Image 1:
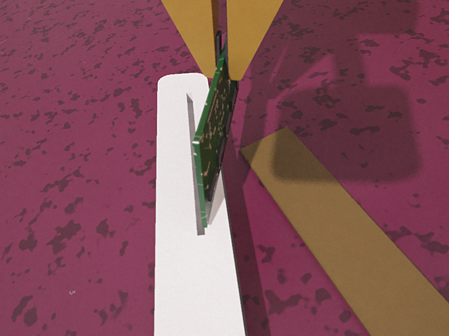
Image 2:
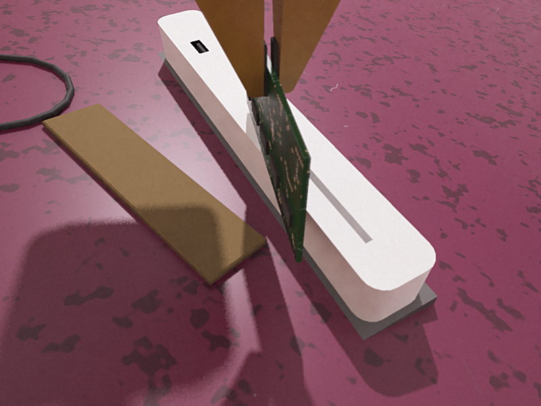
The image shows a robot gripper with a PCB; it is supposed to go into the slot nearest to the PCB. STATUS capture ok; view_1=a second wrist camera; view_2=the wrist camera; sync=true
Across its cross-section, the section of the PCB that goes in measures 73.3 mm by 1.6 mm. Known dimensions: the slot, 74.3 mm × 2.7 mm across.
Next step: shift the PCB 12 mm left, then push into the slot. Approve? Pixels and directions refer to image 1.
No. Twist the PCB 16° counterclockwise, as seen from its tail end. Then make that move, and guide it straight in.
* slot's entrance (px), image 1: (194,151)
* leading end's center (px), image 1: (223,146)
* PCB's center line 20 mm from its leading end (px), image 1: (223,105)
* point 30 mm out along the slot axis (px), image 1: (186,88)
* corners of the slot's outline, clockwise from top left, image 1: (186,93), (192,92), (205,233), (196,234)
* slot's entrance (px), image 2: (300,163)
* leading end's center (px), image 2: (269,169)
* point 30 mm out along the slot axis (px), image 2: (305,86)
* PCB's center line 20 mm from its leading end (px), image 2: (268,119)
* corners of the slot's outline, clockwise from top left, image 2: (248,107), (254,105), (372,238), (364,242)
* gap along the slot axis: 2 mm
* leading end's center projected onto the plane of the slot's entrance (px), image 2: (269,173)
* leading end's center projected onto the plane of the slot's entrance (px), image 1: (223,150)
